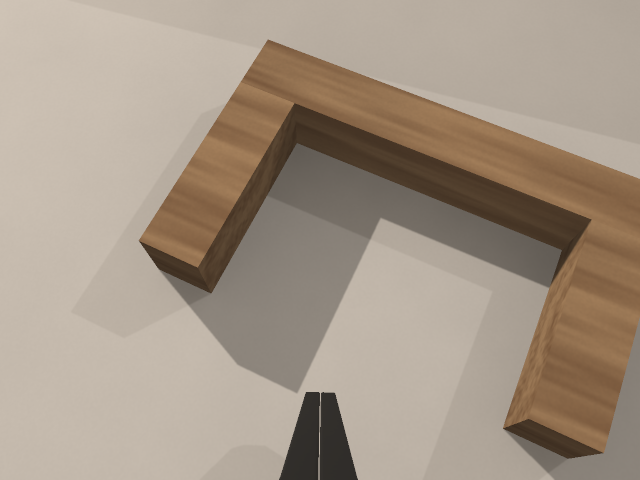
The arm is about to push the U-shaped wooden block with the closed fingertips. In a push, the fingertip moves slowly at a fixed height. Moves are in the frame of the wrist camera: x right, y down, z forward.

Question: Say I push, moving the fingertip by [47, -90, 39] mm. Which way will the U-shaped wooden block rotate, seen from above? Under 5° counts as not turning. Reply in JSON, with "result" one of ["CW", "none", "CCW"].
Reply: {"result": "none"}

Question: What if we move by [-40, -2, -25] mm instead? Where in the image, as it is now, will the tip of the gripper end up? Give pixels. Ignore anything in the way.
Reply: [94, 441]
